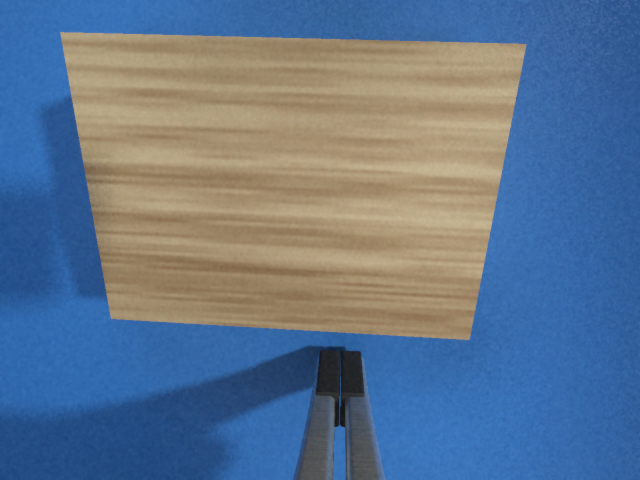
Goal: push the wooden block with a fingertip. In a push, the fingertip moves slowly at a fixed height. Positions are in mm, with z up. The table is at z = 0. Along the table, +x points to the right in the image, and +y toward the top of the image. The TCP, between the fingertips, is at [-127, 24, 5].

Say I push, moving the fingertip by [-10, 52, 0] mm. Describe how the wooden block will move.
It slides along with almost no turn.

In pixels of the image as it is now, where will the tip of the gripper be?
[313, 232]

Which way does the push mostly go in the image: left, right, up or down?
up
